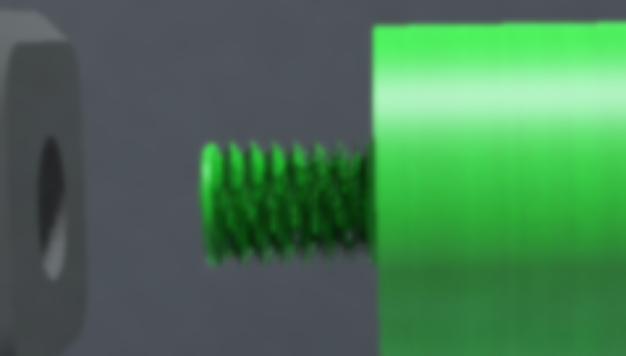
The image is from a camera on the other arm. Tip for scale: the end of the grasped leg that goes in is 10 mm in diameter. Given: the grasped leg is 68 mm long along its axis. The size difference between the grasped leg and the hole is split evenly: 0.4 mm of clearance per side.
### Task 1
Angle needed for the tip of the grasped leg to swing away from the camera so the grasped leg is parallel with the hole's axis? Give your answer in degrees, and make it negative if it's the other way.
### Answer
0

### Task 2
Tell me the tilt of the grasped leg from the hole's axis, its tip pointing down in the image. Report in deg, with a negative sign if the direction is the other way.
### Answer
0

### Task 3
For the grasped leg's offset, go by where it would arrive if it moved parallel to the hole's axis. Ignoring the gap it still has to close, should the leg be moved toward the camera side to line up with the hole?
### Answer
Yes
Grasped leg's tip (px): (207, 205)
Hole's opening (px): (52, 207)
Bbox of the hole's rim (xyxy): [37, 135, 66, 280]
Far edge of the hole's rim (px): (66, 207)
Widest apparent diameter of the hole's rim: 144 px
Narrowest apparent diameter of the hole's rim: 28 px
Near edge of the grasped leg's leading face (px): (200, 205)
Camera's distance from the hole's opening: 12.7 cm
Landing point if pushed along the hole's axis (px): (81, 207)
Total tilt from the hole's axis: 0°
